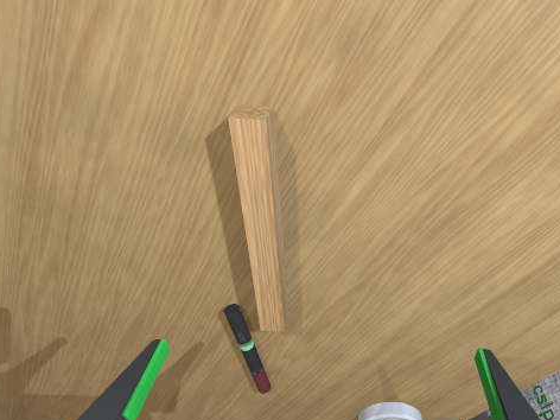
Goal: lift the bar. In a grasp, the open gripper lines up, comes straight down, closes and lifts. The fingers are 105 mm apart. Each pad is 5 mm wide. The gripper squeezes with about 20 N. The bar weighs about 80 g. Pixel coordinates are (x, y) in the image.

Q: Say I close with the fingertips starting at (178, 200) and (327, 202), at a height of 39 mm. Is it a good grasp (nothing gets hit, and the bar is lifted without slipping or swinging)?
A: No
